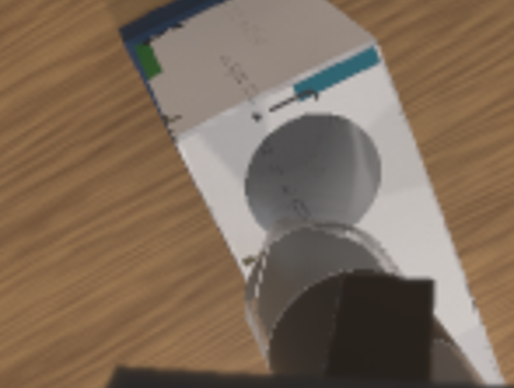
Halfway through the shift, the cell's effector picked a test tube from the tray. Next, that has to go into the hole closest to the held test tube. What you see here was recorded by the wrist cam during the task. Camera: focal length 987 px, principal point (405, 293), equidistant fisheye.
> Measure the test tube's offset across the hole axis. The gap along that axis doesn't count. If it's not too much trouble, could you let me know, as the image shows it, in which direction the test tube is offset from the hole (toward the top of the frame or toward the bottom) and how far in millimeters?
Toward the bottom of the frame, 6.0 mm

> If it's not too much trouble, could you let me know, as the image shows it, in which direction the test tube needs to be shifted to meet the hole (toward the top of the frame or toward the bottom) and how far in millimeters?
Toward the top of the frame, 6.0 mm

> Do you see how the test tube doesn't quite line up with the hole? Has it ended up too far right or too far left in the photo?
It's ended up too far left.

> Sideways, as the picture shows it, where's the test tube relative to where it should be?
Too far left

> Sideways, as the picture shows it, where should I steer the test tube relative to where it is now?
Further right
